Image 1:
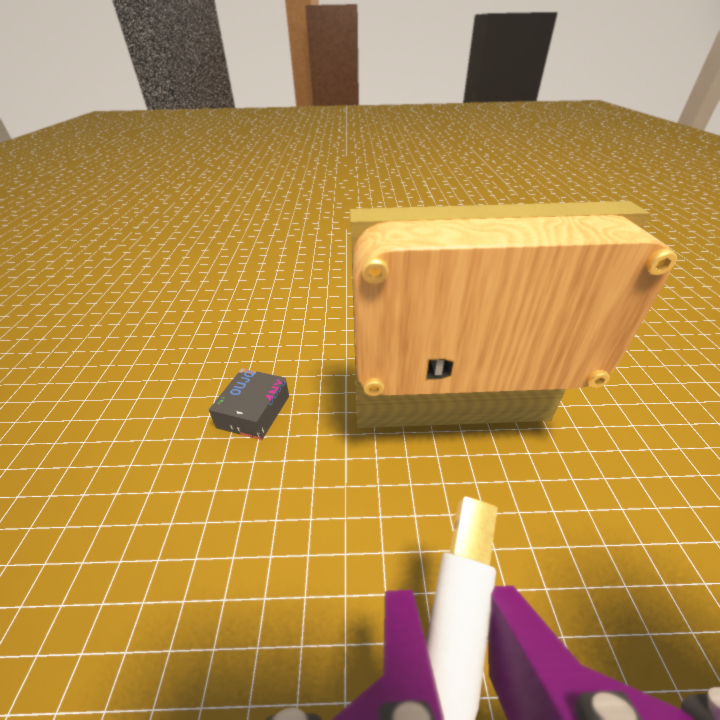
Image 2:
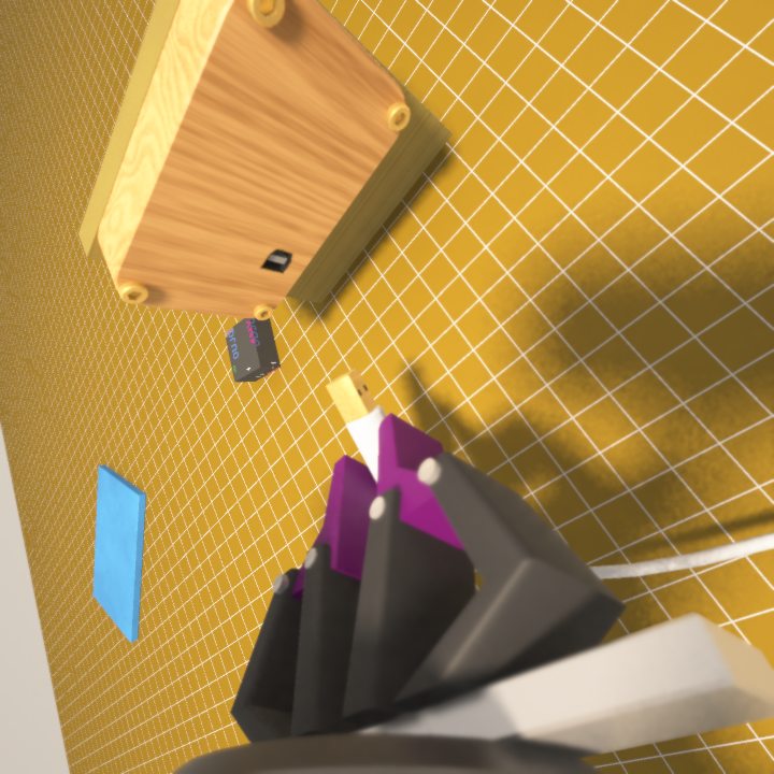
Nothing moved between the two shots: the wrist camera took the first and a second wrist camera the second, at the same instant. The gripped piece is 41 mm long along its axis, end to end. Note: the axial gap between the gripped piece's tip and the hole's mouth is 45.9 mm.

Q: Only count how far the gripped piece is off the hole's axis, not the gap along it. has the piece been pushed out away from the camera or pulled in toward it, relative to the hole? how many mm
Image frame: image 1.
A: pulled in toward the camera, 1.0 mm
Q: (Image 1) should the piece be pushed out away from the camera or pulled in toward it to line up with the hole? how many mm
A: pushed out away from the camera, 1.0 mm
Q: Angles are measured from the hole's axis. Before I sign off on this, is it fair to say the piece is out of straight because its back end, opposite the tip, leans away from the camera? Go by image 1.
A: Yes
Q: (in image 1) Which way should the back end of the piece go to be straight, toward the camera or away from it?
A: Toward the camera, by 16°.
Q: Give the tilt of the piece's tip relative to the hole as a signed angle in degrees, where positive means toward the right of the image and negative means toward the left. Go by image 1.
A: +25°
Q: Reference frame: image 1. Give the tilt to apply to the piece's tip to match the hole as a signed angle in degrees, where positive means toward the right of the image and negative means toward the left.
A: -25°
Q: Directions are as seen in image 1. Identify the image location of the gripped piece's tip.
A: (477, 503)
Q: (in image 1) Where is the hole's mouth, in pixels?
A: (439, 369)
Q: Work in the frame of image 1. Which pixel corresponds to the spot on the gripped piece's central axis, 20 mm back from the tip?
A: (462, 602)
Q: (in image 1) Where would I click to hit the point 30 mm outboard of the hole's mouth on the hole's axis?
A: (462, 447)
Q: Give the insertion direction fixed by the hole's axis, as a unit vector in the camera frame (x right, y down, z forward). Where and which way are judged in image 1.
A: [-0.04, -0.66, 0.75]
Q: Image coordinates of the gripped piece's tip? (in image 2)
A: (342, 376)
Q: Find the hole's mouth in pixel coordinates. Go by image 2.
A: (278, 261)
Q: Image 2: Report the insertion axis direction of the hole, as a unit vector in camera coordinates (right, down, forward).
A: [-0.50, -0.79, 0.35]
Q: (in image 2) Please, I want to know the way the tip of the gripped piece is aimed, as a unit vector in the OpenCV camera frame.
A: [-0.45, -0.88, -0.15]
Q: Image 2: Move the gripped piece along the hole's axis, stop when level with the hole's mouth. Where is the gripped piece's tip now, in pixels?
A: (275, 261)
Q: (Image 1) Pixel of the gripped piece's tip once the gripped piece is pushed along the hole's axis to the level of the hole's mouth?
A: (439, 367)
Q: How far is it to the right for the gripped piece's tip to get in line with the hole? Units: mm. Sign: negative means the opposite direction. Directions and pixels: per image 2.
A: 0.8
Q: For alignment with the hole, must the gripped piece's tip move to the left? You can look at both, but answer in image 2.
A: No
